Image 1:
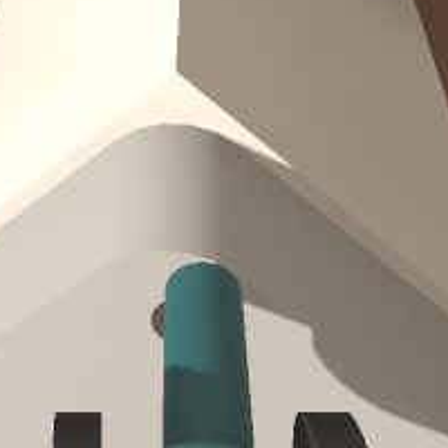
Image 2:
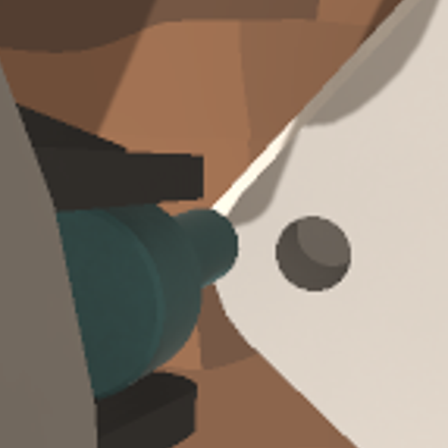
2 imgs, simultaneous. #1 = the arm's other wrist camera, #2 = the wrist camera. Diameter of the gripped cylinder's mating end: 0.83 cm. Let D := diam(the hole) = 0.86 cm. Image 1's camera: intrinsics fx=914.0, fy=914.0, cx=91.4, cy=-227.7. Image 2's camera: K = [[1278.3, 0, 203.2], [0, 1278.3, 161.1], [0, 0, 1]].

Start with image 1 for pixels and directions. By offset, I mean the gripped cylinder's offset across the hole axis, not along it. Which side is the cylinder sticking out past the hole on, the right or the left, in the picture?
right

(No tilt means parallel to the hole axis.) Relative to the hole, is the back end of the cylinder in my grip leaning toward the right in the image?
Yes

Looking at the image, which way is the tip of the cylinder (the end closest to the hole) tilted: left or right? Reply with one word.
left

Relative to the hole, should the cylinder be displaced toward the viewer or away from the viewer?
Away from the viewer

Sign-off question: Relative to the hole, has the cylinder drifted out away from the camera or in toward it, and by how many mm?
In toward the camera, 11.4 mm

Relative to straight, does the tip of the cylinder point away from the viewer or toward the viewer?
away

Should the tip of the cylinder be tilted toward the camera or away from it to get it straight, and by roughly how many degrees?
Toward the camera, 7°

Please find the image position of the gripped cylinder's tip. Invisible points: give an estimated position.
(203, 287)

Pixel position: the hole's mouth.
(187, 323)

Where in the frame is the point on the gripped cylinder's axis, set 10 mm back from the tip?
(205, 370)

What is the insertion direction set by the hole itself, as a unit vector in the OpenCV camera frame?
[0.12, -0.39, 0.91]

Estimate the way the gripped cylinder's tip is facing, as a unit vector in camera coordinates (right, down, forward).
[0.09, -0.28, 0.96]

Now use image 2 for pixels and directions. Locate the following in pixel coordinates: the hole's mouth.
(313, 254)

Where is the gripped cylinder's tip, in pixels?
(205, 243)

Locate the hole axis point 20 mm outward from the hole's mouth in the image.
(280, 294)

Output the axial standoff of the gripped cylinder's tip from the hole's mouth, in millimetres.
4.0 mm

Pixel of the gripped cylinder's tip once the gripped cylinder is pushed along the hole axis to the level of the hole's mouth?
(214, 237)

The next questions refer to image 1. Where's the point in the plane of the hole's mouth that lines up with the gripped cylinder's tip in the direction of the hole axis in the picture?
(203, 255)

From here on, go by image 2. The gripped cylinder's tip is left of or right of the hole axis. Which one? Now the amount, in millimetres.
Left, 11.4 mm

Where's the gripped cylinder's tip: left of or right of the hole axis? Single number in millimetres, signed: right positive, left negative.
-11.4
